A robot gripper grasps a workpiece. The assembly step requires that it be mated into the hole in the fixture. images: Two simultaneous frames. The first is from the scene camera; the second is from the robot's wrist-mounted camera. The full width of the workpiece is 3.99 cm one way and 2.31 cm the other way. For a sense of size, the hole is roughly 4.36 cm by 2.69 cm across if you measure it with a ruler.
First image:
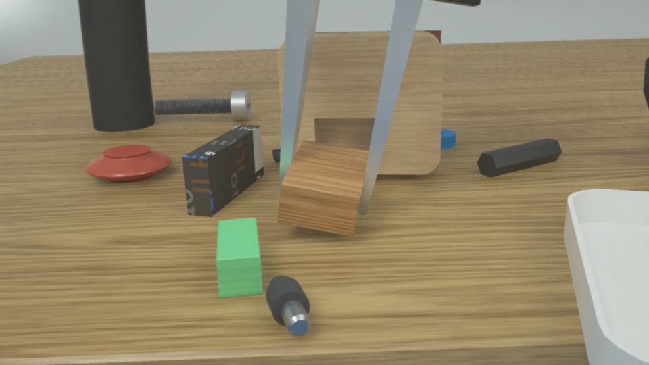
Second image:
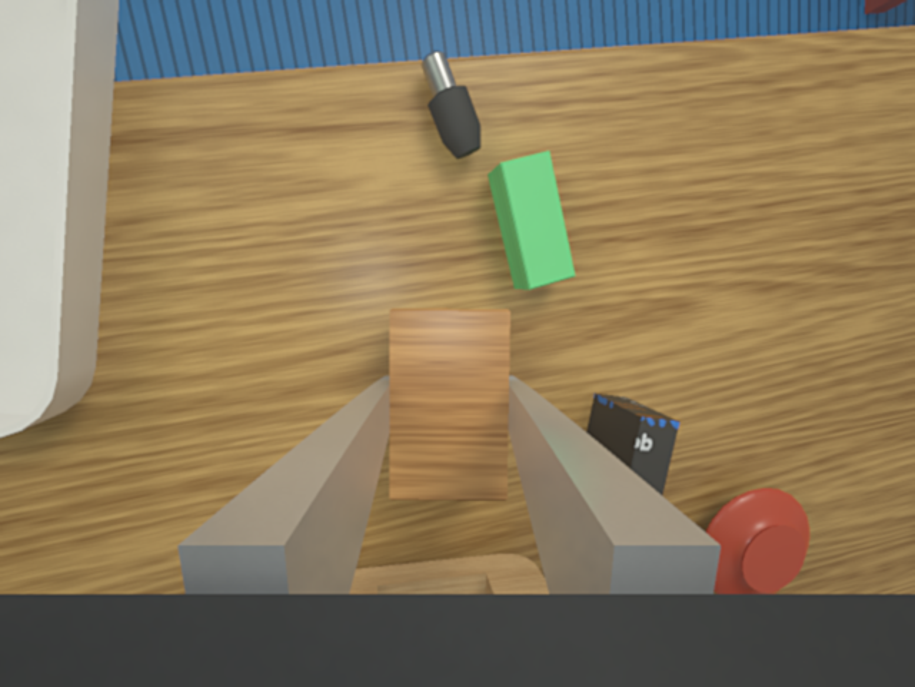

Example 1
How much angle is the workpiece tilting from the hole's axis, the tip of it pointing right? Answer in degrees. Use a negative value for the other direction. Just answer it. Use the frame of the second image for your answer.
0
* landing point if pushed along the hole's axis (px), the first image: [340, 144]
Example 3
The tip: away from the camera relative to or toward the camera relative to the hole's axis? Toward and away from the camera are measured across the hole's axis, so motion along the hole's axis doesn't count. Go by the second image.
away
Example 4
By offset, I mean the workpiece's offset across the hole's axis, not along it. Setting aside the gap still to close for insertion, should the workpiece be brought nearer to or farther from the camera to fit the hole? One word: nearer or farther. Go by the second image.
nearer
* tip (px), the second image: [448, 488]
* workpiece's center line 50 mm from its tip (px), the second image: [449, 352]
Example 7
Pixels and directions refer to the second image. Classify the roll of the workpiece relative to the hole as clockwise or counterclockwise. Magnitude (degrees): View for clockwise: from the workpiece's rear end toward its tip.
clockwise, 10°
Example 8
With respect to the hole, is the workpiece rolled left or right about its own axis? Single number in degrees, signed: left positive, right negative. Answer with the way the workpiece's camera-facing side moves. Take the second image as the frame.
10
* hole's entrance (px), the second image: [437, 603]
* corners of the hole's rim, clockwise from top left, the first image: [314, 118], [380, 118], [380, 157], [315, 157]
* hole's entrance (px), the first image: [347, 138]
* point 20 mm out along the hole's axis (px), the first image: [344, 145]
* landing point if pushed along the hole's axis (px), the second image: [448, 593]
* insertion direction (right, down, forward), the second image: [0.00, 0.99, 0.16]
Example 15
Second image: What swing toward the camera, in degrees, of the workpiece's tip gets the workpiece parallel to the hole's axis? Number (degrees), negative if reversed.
-5
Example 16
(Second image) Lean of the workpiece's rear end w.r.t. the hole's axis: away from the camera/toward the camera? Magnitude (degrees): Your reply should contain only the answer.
away, 5°
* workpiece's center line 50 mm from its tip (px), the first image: [322, 198]
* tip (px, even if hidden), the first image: [333, 162]
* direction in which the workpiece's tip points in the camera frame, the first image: [0.13, -0.40, 0.91]
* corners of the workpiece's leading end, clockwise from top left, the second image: [399, 477], [497, 478], [504, 500], [392, 500]
